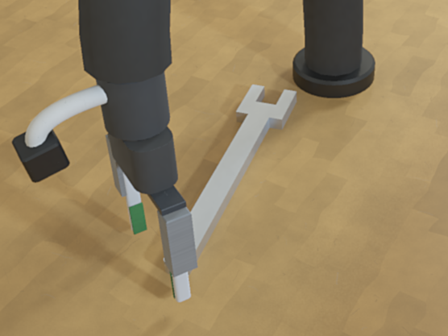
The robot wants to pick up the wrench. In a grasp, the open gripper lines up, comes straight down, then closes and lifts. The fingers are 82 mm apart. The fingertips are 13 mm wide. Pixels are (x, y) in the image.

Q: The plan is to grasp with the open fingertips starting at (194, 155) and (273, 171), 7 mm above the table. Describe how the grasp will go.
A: It's held firmly, and lifts cleanly.
